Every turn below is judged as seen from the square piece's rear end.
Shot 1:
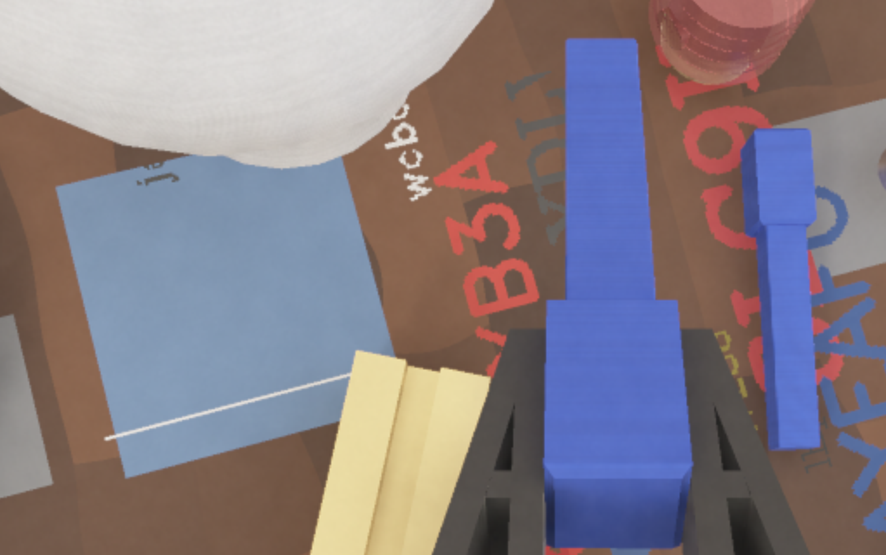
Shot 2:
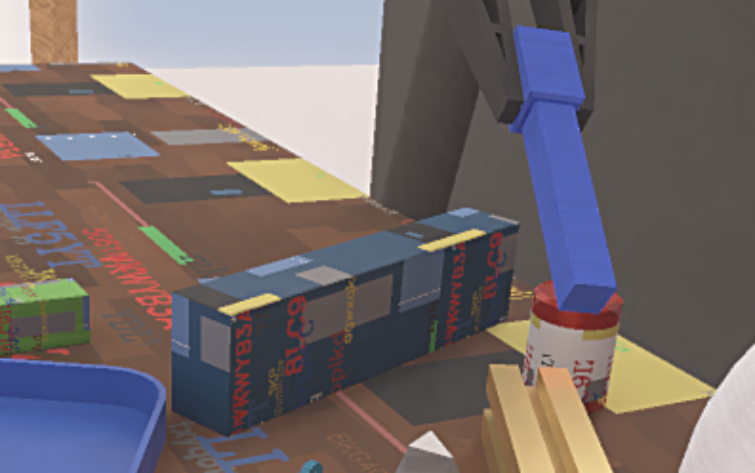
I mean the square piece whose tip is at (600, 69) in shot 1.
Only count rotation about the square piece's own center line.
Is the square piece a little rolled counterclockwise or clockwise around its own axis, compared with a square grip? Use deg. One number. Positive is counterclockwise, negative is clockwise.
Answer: 0.0
